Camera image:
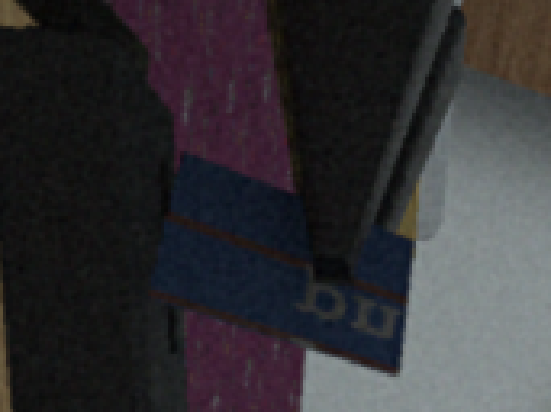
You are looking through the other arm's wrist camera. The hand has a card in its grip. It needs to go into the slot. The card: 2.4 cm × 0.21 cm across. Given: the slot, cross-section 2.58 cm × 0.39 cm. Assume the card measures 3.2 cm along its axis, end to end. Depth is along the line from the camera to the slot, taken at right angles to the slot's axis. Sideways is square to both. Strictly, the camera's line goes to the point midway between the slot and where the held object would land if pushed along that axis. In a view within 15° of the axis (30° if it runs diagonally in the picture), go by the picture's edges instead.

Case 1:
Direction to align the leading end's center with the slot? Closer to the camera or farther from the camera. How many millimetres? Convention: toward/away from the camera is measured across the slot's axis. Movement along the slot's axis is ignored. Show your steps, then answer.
Leading end at (165, 222), slot at (168, 258)
Gap along the axis ≈ 1.5 mm
Pushed straight in, it lands at (153, 221)
Its miss has a component of 10.8 px closer to the camera
Scale that way ≈ 2.15 px/mm
Offset = 10.8 / 2.15 = 5.0 mm
Answer: farther, 5.0 mm
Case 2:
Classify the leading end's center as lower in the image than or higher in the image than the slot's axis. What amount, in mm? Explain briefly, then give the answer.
Leading end at (165, 222), slot at (168, 258)
Gap along the axis ≈ 1.5 mm
Pushed straight in, it lands at (153, 221)
Its miss has a component of 36.6 px up in the image
Scale that way ≈ 8.09 px/mm
Offset = 36.6 / 8.09 = 4.5 mm
Answer: higher, 4.5 mm
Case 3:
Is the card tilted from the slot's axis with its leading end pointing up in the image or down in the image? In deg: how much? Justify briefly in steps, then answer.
Leading end at (165, 222)
30 mm back along its center line: (393, 302)
If it were straight, that would be at (400, 242)
The difference has a component of 61.3 px down in the image
At about 7.5 px/mm, that's 61.3 / 7.5 = 8.2 mm
Its back end leans asin(8.2 / 30) = 16° that way, so its leading end points up in the image
Answer: up, 16 degrees
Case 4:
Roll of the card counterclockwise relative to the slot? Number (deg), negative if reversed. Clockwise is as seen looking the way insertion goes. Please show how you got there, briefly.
Across its leading end, its midline runs from (148, 293) to (182, 155)
Matched to the slot, that would run from (148, 311) to (183, 131)
So it's rolled about 29° clockwise
Answer: -29
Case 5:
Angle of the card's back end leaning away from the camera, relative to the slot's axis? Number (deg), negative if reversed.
11
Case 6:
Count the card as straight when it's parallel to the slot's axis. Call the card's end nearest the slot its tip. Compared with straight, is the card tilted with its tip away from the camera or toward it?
It's tilted with its tip toward the camera.
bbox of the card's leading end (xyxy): [148, 150, 182, 298]
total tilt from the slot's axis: 19 degrees
